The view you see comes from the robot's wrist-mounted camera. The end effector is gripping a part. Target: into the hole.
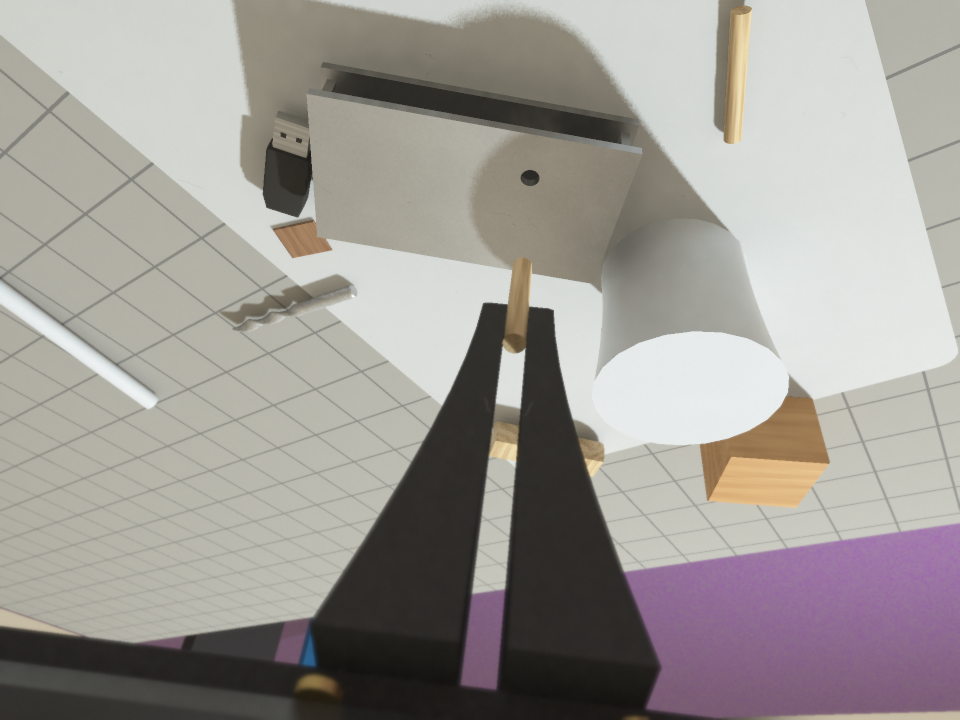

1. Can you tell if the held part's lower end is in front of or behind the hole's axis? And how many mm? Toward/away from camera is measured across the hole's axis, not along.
1 mm behind

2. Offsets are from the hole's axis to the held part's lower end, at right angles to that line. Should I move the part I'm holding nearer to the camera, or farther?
I should move it nearer.

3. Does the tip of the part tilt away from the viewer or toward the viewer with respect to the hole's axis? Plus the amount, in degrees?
16 deg away

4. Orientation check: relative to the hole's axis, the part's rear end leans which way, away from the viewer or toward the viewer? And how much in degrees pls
16 deg toward
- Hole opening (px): (530, 178)
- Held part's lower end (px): (522, 266)
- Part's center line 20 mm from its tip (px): (518, 301)
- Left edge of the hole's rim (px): (520, 177)
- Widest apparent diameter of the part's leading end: 19 px
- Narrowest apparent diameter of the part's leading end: 17 px
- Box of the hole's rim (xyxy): [520, 169, 539, 186]
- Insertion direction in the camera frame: [0.10, -0.77, 0.63]
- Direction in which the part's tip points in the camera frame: [0.10, -0.56, 0.82]
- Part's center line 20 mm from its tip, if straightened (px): (518, 318)
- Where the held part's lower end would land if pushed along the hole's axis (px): (529, 180)
